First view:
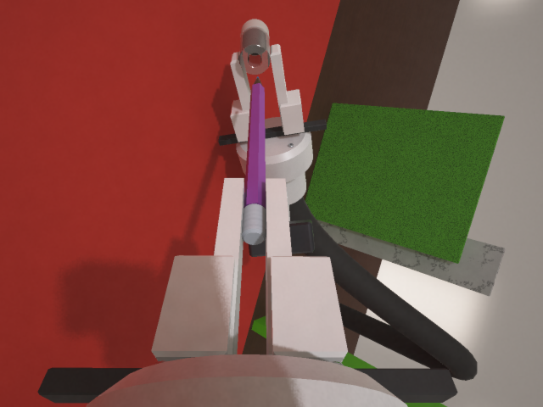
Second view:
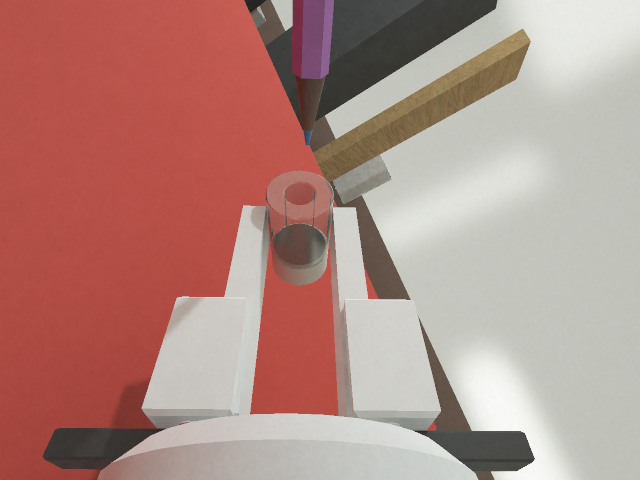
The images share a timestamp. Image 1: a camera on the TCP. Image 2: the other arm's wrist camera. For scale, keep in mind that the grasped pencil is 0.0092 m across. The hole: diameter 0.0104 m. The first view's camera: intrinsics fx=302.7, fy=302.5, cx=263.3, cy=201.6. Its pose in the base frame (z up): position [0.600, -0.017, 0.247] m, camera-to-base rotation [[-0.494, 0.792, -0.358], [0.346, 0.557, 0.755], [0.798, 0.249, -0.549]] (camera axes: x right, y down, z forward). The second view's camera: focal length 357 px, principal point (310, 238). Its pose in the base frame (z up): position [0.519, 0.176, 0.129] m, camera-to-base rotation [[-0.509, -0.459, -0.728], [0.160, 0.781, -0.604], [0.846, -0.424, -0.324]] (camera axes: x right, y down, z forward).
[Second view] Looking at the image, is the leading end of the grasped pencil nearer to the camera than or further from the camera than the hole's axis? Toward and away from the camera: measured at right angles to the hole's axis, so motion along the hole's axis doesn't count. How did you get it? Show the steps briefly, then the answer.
The second view: leading end at (307, 144), hole at (299, 192)
The first view: leading end at (257, 77), hole at (254, 60)
Let g be the gap along the axis, d the offset away from the second view's camera, and s the offset to the right in the second view
s ≈ 2.2 mm
In the second view it looks 13.7 mm out along the axis: 0.71 g + 0.7 d - 0.01 s = 13.7
In the first view it looks 10.4 mm out along the axis: 0.47 g - 0.86 d - 0.2 s = 10.4
Solving: g = 20.6 mm, d = -1.3 mm
Answer: nearer

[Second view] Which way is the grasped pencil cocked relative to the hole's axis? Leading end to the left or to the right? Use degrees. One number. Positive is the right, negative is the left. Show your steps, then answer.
Leading end at (307, 144)
20 mm back along its center line: (310, 72)
If it were straight, that would be at (308, 77)
The difference has a component of 1.8 px to the right
At about 4.05 px/mm, that's 1.8 / 4.05 = 0.4 mm
Its back end leans asin(0.4 / 20) = 1° that way, so its leading end points to the left
Answer: -1

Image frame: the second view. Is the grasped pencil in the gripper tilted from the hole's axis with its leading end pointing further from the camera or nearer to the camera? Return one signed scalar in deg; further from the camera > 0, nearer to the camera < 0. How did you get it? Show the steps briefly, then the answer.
If it were straight, the grasped pencil would be seen about 53° from end-on
It's seen about 61° from end-on
Its back end leans 61 - 53 = 8° further from the camera, so its leading end points nearer to the camera
Answer: -8

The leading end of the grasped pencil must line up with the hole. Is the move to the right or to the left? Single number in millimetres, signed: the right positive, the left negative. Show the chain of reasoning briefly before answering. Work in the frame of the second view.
Leading end at (307, 144), hole at (299, 192)
Gap along the axis ≈ 20.6 mm
Pushed straight in, it lands at (306, 195)
Its miss has a component of 6.5 px to the right
Scale that way ≈ 2.99 px/mm
Offset = 6.5 / 2.99 = 2.2 mm
Answer: -2.2
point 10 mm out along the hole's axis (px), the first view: (254, 67)
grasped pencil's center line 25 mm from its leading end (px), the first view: (257, 93)
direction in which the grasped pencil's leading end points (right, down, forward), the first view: [0.00, -0.70, 0.71]
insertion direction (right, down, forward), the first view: [-0.01, -0.80, 0.60]
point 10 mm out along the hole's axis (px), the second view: (299, 170)
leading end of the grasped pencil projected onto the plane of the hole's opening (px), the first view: (257, 61)
